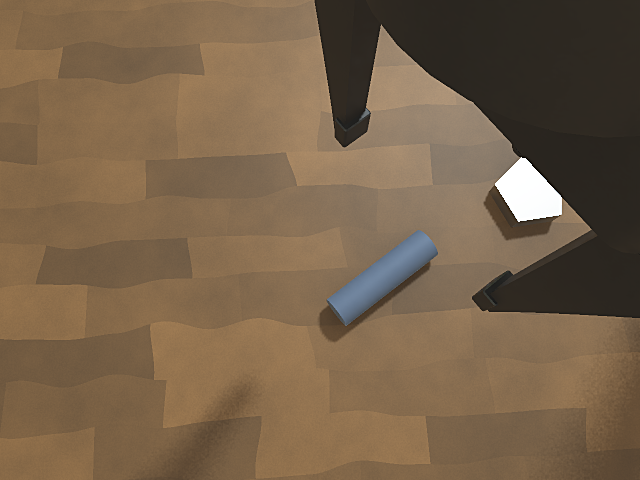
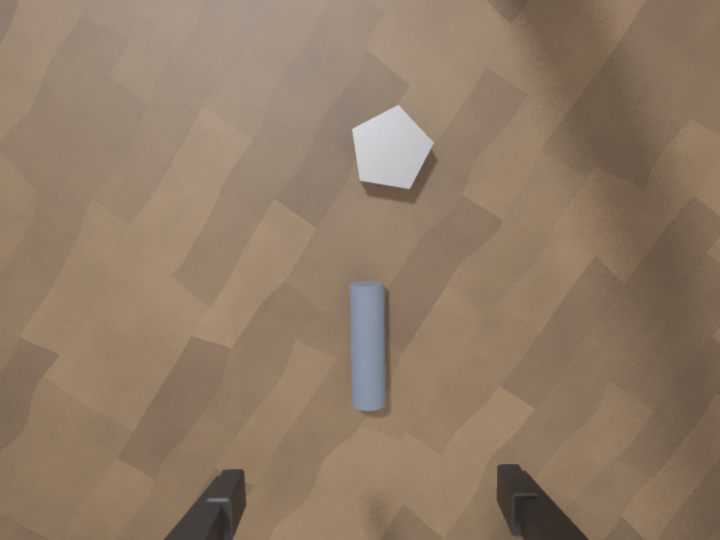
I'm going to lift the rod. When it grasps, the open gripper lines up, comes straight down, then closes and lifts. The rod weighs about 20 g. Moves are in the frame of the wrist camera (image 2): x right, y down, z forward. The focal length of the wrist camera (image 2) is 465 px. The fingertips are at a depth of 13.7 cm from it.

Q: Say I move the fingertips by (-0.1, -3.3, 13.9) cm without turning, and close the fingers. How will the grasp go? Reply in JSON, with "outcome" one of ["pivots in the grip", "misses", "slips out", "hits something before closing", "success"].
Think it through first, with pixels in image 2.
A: Open fingertips: (301, 323) and (425, 320)
Their height above the table: 0.4 cm
Way in: clear.
The fingers overlap it by 1.6 cm from their tips.
Width at the pads: 1.9 cm
Once gripped, the pads press on it head-on.
Weight: about 20 g
Center of mass: (367, 344), 1.2 cm horizontally from the middle of where it's gripped
The pads can hold that.
Answer: {"outcome": "success"}
